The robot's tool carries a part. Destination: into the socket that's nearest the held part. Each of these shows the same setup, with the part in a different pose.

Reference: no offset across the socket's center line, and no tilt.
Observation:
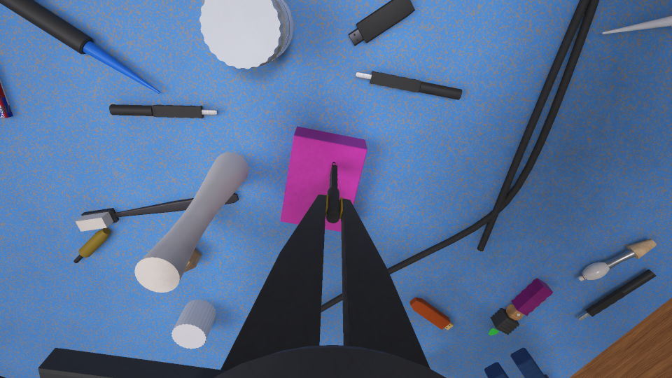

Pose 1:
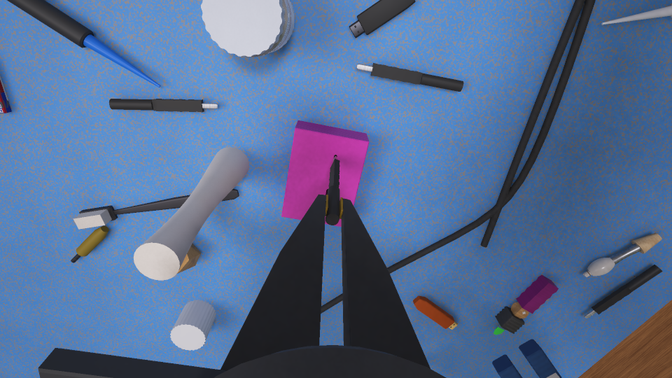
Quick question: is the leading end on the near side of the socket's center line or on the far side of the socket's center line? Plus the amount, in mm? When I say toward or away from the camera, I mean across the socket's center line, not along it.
near side, 0.1 mm
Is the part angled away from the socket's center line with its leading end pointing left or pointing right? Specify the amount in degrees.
right, 2 degrees
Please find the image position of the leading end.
(335, 157)
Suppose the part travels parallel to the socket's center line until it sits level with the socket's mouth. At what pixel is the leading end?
(335, 157)

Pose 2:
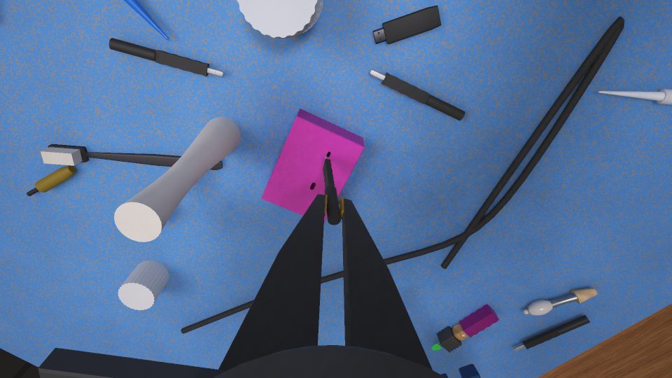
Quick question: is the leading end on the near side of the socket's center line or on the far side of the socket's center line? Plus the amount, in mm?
far side, 1.2 mm
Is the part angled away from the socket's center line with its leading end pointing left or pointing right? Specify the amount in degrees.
left, 5 degrees
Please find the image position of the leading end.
(325, 157)
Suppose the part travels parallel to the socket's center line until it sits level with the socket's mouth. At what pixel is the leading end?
(325, 155)

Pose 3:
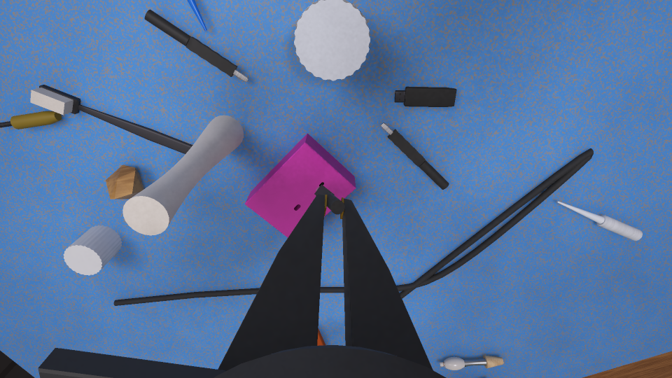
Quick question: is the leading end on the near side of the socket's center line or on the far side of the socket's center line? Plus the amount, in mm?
near side, 1.8 mm
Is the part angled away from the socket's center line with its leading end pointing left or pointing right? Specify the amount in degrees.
left, 9 degrees
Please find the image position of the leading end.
(317, 188)
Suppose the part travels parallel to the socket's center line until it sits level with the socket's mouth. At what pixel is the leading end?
(318, 181)

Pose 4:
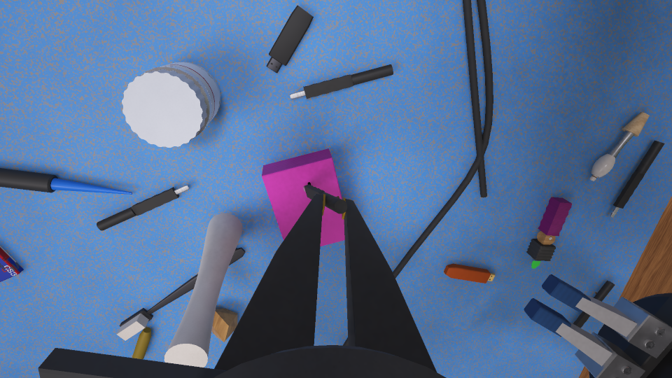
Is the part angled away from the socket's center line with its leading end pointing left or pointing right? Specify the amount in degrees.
left, 14 degrees
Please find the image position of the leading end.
(304, 188)
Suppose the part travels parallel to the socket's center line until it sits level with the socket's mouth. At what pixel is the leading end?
(303, 185)

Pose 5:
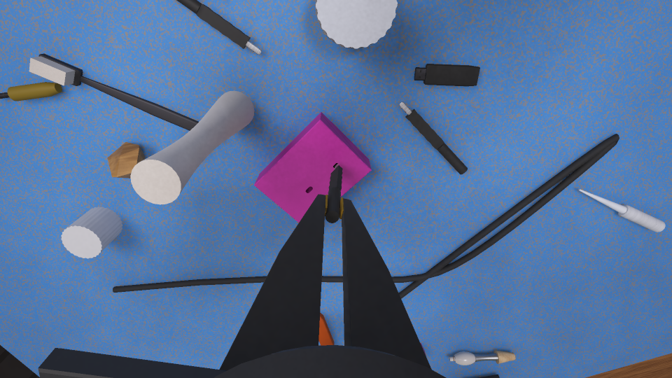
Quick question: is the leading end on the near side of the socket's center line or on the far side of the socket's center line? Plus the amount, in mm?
near side, 0.8 mm
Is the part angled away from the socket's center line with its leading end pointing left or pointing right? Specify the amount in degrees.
right, 2 degrees
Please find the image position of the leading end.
(337, 165)
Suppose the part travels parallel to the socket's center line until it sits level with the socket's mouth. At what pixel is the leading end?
(337, 164)

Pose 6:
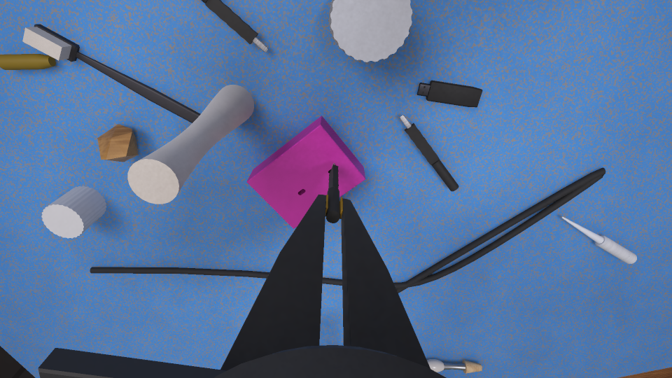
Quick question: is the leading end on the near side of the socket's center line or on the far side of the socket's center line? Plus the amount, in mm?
near side, 4.8 mm
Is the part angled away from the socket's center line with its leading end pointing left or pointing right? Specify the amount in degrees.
0 degrees
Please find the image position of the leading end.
(333, 164)
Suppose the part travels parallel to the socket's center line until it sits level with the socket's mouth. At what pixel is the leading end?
(333, 164)

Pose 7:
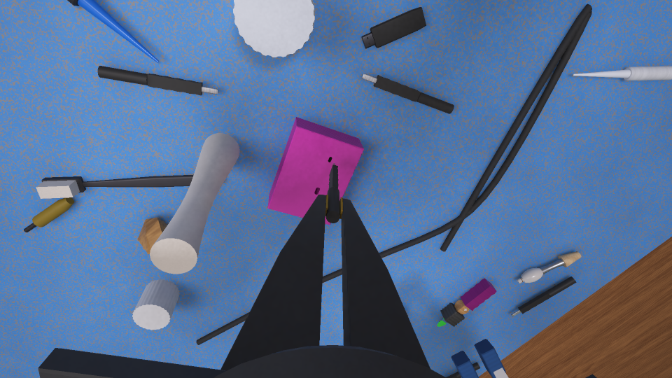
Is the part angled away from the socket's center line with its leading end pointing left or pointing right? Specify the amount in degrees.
right, 6 degrees
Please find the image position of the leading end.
(333, 164)
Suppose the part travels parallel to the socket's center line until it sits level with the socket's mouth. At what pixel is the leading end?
(332, 159)
